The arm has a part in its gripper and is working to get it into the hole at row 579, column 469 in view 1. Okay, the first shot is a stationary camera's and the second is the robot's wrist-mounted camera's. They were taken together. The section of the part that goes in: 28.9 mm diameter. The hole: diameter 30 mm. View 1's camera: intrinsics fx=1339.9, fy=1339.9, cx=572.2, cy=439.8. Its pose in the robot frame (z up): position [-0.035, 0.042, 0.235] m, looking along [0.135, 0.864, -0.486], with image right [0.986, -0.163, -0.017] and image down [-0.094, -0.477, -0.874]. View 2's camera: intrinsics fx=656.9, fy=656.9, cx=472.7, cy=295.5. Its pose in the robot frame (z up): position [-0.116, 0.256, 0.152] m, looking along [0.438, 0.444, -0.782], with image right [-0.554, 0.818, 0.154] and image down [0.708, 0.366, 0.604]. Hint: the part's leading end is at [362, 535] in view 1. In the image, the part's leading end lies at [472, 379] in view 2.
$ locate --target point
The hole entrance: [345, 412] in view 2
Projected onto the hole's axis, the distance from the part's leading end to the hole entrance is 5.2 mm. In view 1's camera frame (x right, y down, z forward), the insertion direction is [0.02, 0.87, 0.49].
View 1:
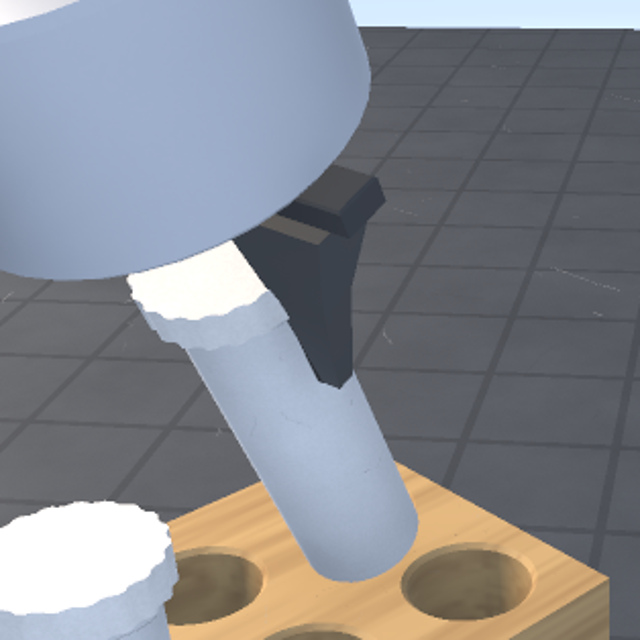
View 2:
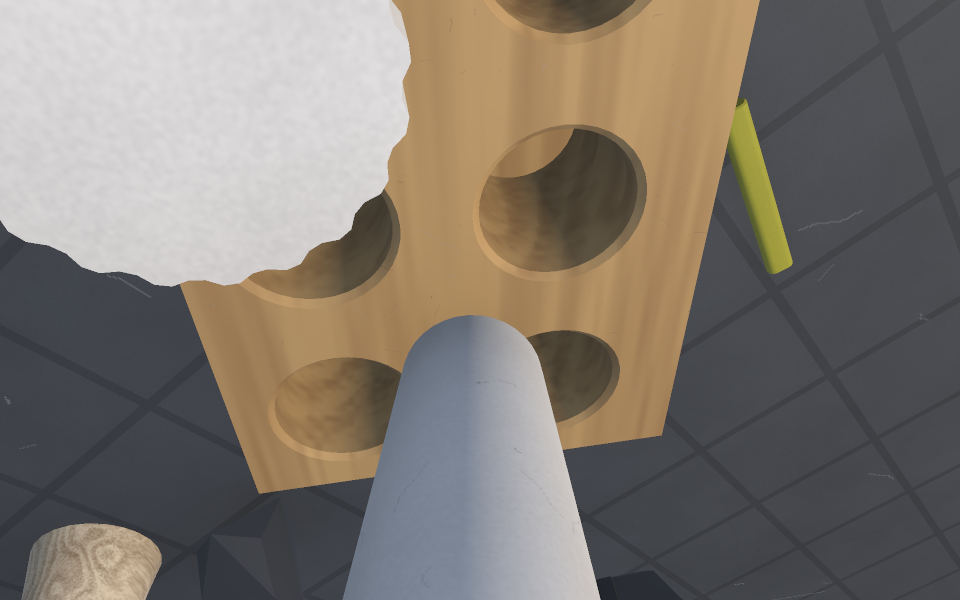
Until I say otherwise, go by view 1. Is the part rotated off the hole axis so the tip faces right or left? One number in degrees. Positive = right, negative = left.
12
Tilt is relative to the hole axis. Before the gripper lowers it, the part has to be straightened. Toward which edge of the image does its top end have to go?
Right
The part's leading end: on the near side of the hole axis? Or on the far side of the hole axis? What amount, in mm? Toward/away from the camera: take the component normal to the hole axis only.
far side, 16.0 mm
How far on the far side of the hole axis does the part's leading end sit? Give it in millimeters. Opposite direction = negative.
16.0
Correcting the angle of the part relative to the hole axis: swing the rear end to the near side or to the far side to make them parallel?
far side
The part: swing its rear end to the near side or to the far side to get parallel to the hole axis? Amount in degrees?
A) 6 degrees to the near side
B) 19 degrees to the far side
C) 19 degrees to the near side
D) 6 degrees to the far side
B
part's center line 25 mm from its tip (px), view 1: [330, 472]
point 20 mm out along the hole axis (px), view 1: [464, 508]
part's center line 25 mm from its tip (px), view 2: [472, 439]
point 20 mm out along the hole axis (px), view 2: [345, 489]
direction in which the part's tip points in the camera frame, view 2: [0.00, -0.29, 0.96]
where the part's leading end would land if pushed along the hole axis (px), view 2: [468, 362]
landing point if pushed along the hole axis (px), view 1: [364, 552]
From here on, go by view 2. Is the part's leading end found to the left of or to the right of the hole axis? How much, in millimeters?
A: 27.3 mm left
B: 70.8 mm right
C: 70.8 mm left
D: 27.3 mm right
D
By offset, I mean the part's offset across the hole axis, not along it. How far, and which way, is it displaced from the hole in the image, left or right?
27.3 mm right
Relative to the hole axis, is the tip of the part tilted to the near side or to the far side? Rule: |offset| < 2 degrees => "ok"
far side
